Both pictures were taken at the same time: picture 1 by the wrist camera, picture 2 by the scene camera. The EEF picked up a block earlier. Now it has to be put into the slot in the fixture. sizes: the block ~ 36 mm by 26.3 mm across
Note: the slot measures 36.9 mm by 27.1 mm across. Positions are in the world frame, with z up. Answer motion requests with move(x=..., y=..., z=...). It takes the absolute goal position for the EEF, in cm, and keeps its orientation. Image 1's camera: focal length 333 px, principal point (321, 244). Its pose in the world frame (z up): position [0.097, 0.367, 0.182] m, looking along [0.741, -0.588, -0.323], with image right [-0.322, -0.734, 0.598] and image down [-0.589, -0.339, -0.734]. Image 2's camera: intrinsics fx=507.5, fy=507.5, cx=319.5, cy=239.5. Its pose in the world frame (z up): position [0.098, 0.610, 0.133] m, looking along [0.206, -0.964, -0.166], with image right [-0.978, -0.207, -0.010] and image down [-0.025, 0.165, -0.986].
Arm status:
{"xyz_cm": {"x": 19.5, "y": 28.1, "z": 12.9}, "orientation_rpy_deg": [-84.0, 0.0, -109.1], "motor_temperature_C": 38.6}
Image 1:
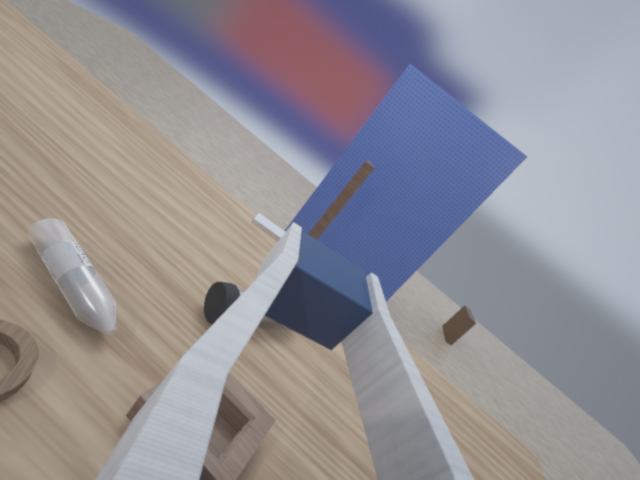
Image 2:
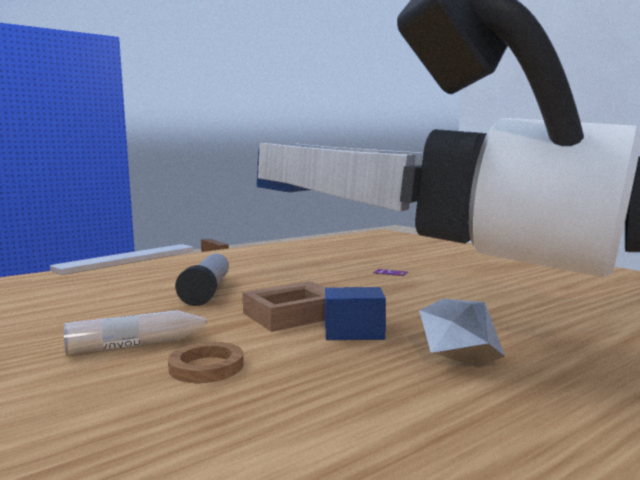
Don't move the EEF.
move(x=19.5, y=28.1, z=12.9)
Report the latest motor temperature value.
38.6 C
